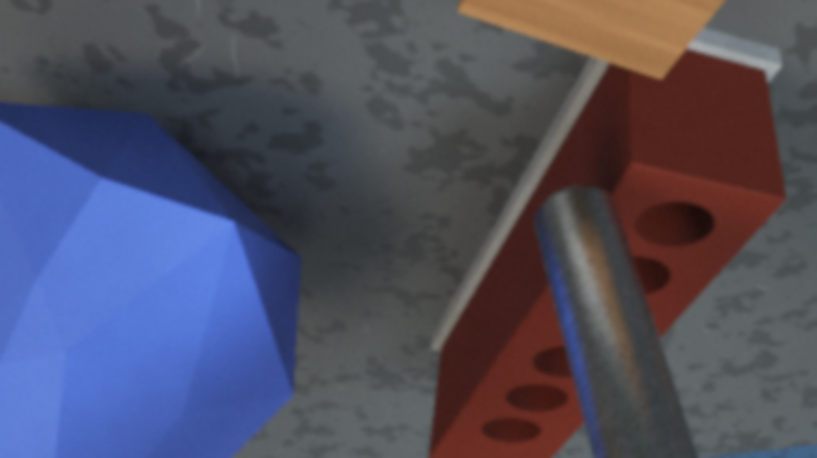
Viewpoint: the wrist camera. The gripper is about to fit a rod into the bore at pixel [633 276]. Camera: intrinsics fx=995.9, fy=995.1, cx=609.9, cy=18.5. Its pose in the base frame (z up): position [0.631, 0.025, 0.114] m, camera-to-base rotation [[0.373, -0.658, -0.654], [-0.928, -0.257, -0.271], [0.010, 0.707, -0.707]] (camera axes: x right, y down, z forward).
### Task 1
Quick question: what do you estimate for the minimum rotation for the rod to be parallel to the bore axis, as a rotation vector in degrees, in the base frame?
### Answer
[-13, -6, 0]
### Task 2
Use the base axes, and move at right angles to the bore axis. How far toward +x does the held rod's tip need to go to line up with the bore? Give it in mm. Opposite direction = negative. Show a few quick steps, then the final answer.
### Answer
Move to the right ≈ 9.3 mm, along [0.37, -0.93, 0.00]
Move away from the viewer ≈ 24.8 mm, along [-0.93, -0.37, 0.00]
x: 9.3 × 0.37 + 24.8 × -0.93 = -19.6 mm
=> -19.6
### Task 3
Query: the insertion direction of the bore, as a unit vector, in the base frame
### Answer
[0.00, 0.00, -1.00]
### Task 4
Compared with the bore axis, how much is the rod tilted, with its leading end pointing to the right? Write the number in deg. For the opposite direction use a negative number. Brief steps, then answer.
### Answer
Leading end at [571, 202]
30 mm back along its center line: [629, 401]
If it were straight, that would be at [567, 410]
The difference has a component of 62.0 px to the right
At about 8.25 px/mm, that's 62.0 / 8.25 = 7.5 mm
Its tail end leans asin(7.5 / 30) = 14° that way, so its leading end points to the left
=> -14
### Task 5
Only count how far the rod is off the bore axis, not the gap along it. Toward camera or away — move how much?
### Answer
24.8 mm away from the camera.
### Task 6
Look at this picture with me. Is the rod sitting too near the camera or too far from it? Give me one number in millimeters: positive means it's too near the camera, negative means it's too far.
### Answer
+24.8 mm
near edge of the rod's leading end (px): [570, 186]
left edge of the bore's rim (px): [595, 276]
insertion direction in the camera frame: [-0.01, -0.71, 0.71]
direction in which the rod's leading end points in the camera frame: [-0.26, -0.68, 0.68]
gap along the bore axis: 2.7 mm
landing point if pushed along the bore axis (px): [571, 186]
